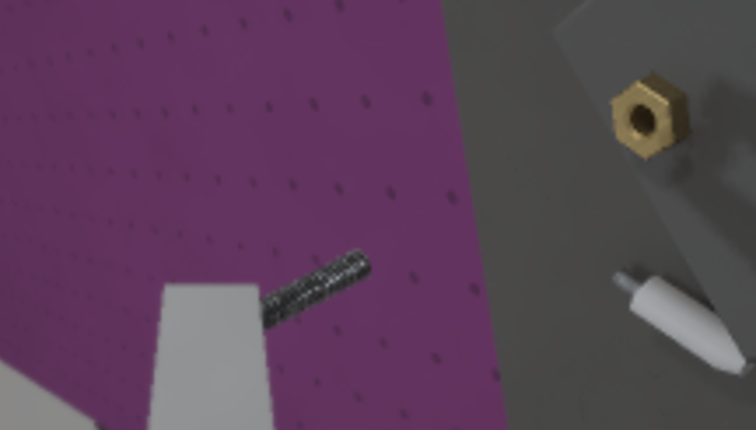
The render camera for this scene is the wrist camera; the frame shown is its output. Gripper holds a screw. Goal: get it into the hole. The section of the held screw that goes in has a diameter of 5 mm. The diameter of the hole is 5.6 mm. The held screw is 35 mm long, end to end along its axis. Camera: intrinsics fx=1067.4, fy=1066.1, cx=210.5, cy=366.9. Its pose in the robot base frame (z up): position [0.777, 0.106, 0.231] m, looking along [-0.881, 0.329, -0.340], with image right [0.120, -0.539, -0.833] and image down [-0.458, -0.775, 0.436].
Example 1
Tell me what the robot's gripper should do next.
It's lined up and straight, so push it straight in.

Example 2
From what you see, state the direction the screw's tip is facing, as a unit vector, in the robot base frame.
[0.00, 0.01, -1.00]

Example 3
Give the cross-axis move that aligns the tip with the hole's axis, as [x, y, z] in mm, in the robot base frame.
[-0.1, -0.2, 0.0]

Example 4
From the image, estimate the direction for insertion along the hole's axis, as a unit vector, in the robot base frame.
[0.00, 0.00, -1.00]
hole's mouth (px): (640, 121)
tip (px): (362, 262)
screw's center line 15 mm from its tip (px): (284, 303)
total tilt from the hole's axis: 1°
